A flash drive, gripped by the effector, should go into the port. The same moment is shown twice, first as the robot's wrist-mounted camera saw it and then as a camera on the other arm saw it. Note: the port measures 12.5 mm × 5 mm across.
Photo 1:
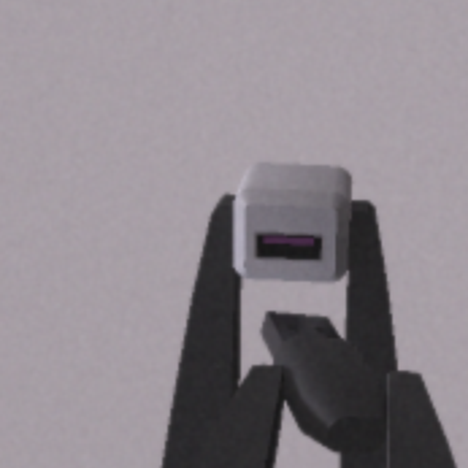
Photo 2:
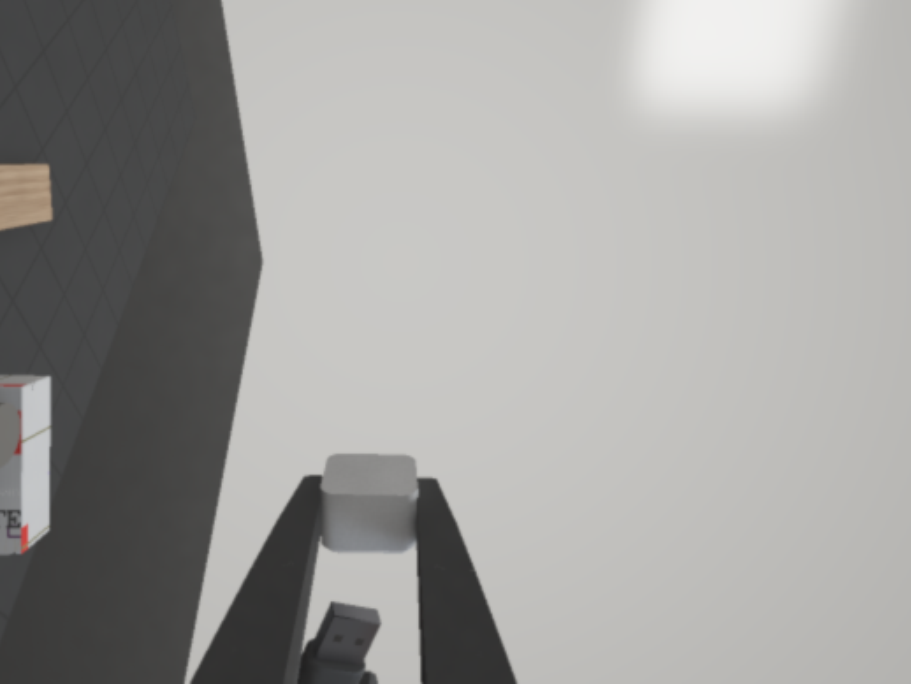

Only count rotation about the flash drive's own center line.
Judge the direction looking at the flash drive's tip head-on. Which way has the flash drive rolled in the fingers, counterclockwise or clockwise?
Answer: Counterclockwise
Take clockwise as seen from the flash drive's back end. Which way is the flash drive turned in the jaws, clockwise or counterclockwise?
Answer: Clockwise
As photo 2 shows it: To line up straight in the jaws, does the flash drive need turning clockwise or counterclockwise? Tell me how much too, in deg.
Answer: Clockwise, 14°
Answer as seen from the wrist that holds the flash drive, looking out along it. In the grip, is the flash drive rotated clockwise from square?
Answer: Yes
